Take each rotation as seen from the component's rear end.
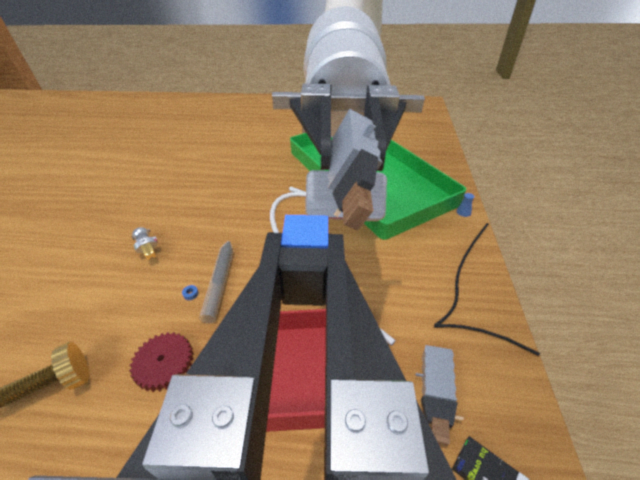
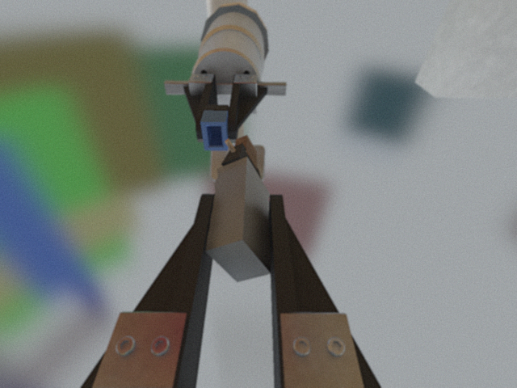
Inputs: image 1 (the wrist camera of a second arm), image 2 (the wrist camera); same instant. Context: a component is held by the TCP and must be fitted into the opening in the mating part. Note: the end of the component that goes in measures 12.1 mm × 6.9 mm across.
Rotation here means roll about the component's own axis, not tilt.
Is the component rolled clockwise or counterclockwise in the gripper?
counterclockwise
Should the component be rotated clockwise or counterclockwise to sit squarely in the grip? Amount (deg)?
clockwise, 26 degrees
